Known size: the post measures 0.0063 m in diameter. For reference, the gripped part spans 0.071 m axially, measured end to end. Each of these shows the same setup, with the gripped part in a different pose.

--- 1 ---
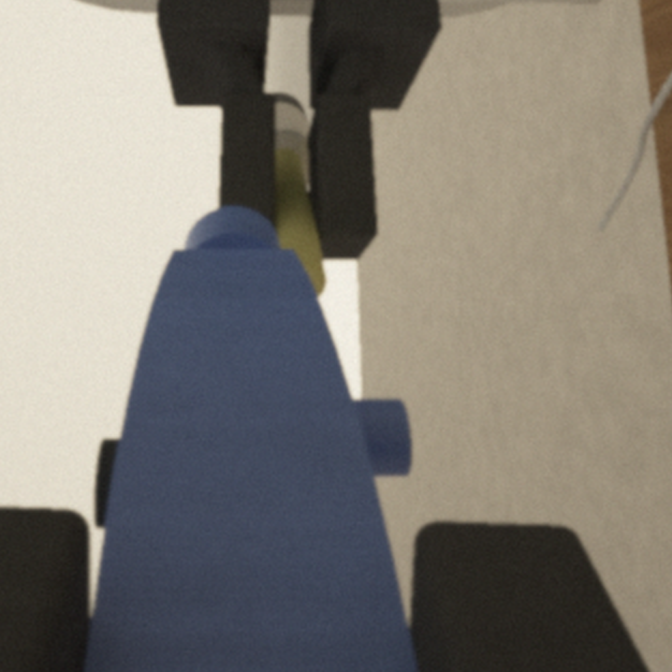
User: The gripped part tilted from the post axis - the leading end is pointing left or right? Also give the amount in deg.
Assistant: left, 2 deg
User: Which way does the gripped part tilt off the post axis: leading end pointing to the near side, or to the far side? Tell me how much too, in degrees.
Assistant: near side, 2 deg
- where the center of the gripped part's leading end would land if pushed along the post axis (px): (232, 238)
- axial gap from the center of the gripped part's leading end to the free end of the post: 4 mm

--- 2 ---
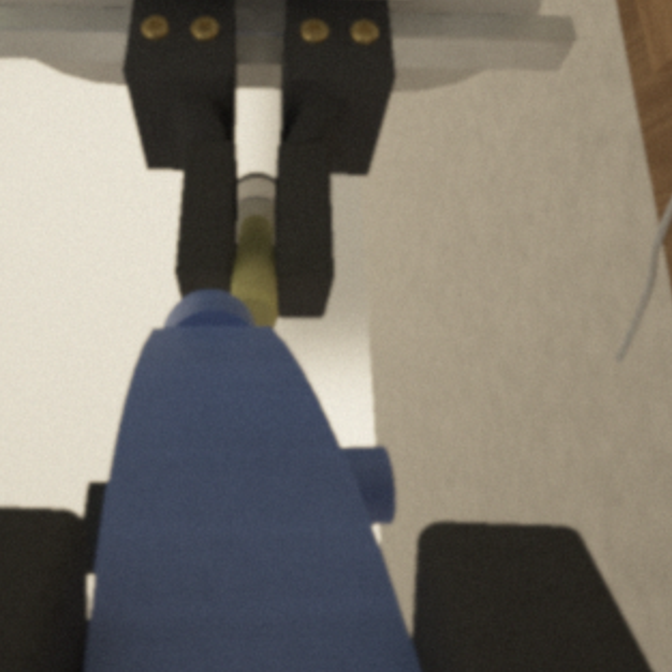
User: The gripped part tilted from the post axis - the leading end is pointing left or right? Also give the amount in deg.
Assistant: left, 6 deg
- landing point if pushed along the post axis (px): (211, 326)
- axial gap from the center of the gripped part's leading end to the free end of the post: 4 mm

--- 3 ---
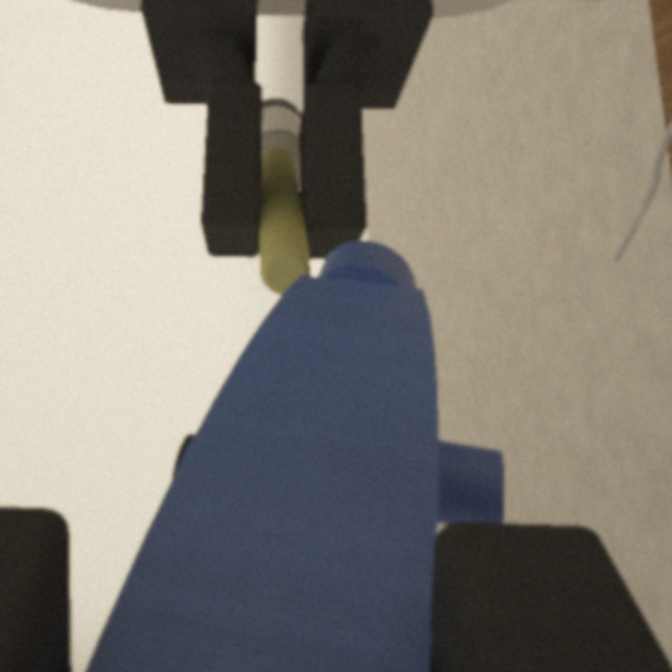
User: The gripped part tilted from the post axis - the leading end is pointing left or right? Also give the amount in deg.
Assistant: right, 13 deg
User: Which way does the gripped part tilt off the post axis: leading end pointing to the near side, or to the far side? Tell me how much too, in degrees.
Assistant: far side, 3 deg
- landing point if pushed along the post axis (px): (365, 282)
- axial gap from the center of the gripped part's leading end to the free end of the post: 1 mm

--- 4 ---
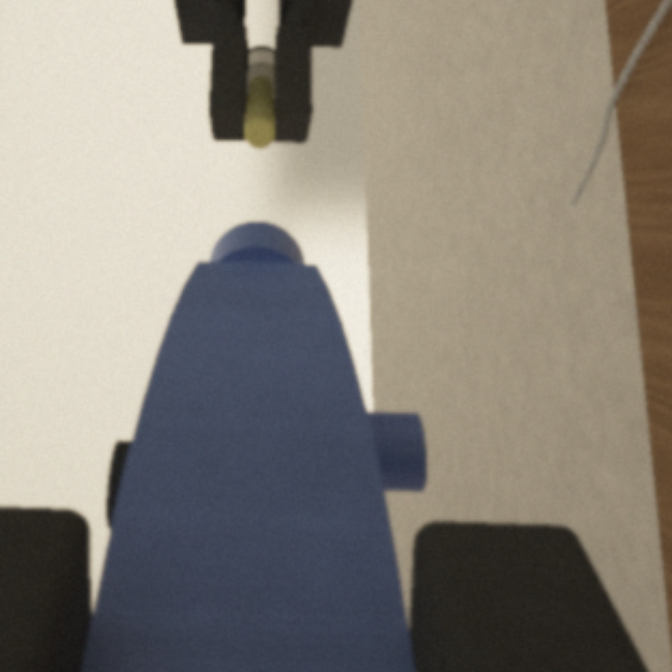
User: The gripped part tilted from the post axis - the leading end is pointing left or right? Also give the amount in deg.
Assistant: 0 deg
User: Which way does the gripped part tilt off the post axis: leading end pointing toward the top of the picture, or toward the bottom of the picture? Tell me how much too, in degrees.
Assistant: 0 deg
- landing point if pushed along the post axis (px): (259, 134)
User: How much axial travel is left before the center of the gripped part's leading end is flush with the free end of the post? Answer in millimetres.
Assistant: Can't tell exactly from nearly end-on: probably 48 to 65 mm. A side view would settle it.

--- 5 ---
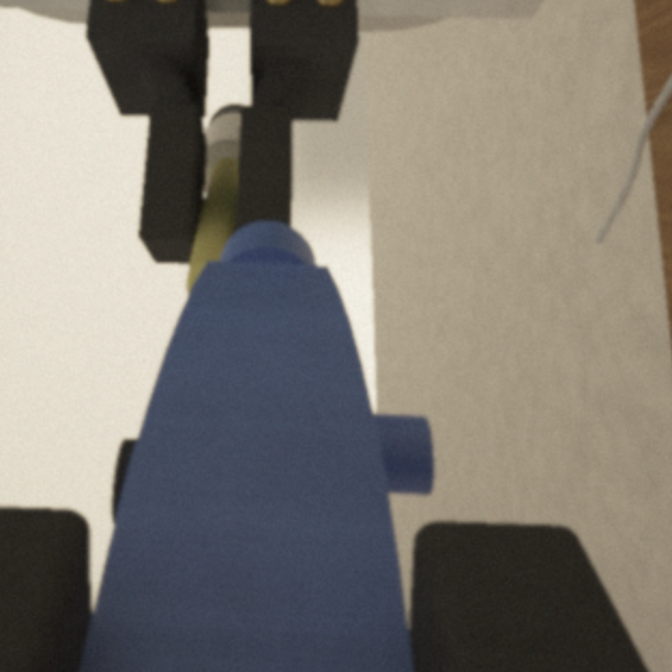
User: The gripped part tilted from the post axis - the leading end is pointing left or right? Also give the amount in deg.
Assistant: right, 1 deg
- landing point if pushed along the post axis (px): (268, 241)
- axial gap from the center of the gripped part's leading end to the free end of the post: 8 mm

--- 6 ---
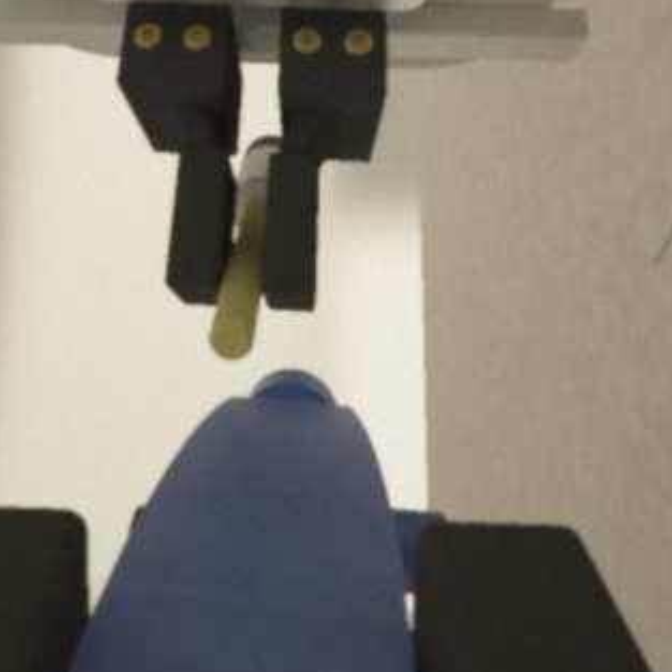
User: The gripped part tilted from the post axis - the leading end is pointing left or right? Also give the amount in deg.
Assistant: right, 3 deg
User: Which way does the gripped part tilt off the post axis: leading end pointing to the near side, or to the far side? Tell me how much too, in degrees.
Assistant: far side, 19 deg
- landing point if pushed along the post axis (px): (294, 371)
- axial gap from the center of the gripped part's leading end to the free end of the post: 10 mm

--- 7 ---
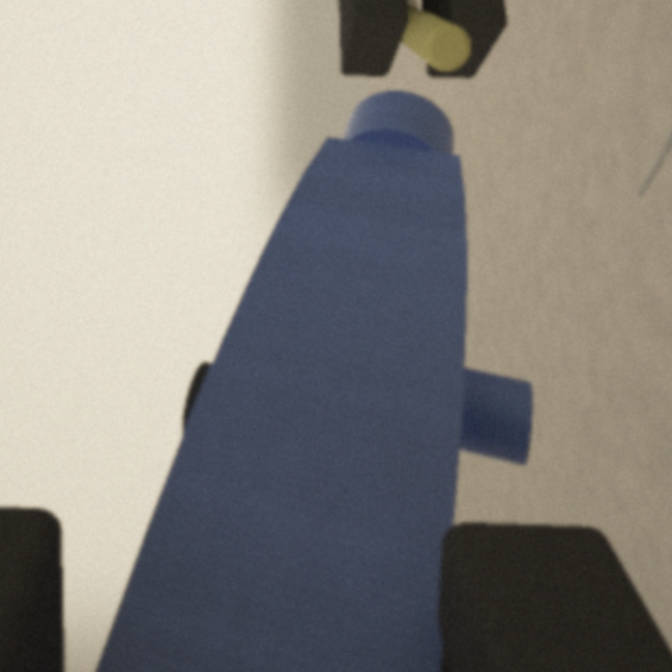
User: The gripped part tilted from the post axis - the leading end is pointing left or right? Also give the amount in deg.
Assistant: right, 16 deg
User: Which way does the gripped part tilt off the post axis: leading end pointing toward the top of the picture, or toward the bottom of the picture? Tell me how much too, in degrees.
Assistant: up, 19 deg
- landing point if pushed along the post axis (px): (376, 99)
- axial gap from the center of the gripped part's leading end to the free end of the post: 19 mm

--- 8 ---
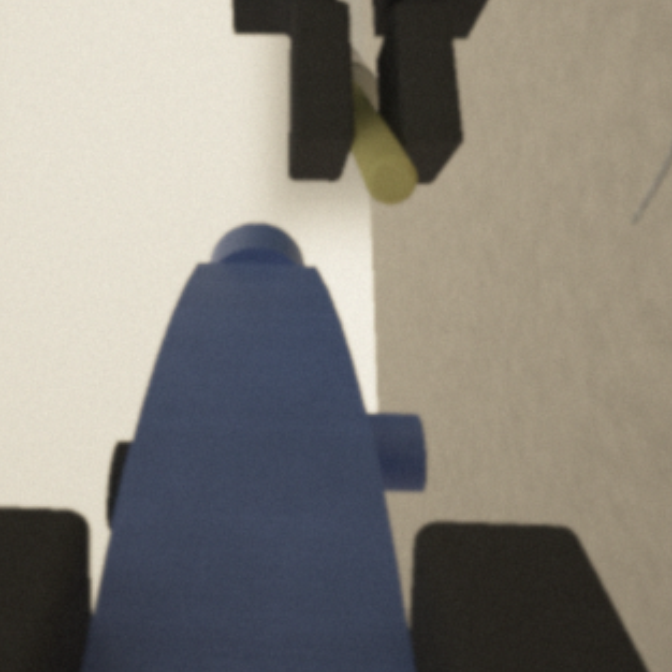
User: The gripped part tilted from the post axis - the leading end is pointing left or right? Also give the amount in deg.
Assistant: 0 deg
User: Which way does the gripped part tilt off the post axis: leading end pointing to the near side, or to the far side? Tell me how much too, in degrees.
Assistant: 0 deg
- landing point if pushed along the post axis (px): (256, 264)
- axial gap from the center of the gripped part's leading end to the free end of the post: 1 mm
